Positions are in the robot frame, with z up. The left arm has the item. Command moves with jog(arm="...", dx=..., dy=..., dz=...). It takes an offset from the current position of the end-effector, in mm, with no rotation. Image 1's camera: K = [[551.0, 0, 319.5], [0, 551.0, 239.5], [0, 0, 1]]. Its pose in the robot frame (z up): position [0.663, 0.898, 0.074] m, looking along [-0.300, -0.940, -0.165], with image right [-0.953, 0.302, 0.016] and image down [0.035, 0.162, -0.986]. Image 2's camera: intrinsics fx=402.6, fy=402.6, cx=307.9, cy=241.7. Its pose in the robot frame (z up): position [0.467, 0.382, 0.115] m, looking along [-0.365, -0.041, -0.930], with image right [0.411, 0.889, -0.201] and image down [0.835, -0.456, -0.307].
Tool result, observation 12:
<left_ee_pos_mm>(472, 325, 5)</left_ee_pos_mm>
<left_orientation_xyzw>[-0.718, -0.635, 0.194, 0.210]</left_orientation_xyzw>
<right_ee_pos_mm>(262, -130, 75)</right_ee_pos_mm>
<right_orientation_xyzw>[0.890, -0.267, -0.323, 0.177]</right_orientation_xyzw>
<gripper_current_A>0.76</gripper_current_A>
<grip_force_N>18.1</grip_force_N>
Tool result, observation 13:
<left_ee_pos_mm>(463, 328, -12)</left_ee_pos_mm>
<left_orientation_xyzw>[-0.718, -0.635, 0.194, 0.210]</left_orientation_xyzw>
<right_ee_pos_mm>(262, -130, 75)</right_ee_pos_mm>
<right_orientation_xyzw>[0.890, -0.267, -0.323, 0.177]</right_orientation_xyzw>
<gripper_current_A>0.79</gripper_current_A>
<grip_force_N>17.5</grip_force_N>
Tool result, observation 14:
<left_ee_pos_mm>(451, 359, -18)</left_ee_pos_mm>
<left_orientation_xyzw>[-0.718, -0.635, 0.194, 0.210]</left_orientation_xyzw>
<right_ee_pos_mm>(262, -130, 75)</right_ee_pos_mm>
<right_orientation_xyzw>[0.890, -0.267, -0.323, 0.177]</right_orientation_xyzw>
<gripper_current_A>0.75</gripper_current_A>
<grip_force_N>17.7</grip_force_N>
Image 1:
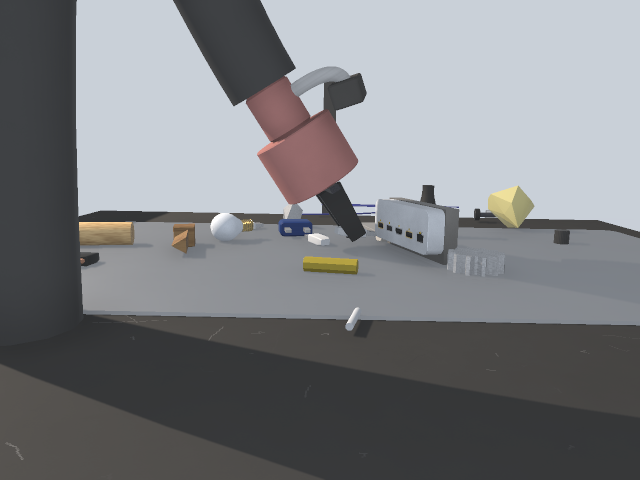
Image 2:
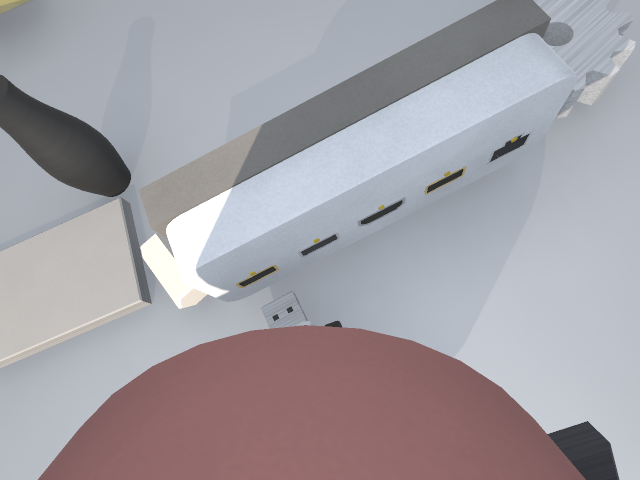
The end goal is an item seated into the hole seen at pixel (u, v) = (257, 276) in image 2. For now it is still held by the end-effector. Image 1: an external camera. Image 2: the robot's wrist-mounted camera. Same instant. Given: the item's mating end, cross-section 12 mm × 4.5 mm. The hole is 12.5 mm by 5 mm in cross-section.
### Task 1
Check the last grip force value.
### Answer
17.7 N
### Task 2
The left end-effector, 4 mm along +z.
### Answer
jog(arm="left", dx=0, dy=0, dz=4)
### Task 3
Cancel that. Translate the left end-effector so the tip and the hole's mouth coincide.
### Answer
jog(arm="left", dx=-8, dy=-1, dz=9)
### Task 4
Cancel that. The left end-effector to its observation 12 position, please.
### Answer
jog(arm="left", dx=21, dy=-34, dz=23)
